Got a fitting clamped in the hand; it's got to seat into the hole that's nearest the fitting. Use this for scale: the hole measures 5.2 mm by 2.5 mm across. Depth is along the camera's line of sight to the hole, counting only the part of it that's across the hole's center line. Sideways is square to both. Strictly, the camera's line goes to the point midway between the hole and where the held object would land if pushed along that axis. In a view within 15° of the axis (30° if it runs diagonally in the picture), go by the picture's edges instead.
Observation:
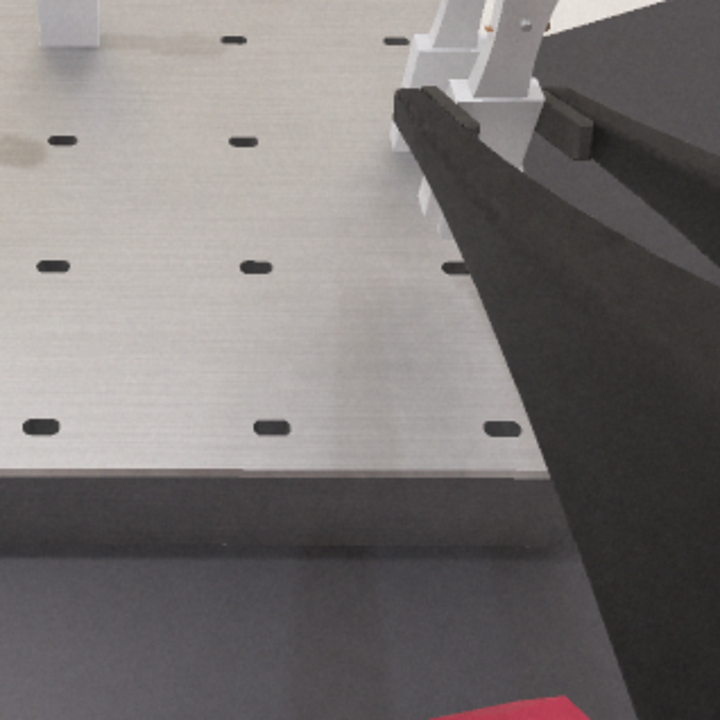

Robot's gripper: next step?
Shift the fitting 2.6 mm right and 1.9 mm farther from the camera. Then slide it straight in.
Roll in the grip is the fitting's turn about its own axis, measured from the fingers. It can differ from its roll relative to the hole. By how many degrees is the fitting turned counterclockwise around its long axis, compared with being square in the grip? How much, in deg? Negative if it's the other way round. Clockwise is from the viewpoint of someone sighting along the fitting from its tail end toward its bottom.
0
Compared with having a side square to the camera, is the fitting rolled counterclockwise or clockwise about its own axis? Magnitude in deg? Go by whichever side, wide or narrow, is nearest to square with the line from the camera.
counterclockwise, 26°
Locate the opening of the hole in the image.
[458, 268]
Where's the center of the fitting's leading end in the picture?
[450, 236]
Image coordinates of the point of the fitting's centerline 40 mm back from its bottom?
[515, 32]
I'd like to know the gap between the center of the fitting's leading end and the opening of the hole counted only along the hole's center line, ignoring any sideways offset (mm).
8.5 mm
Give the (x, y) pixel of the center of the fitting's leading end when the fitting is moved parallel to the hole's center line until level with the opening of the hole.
[438, 271]
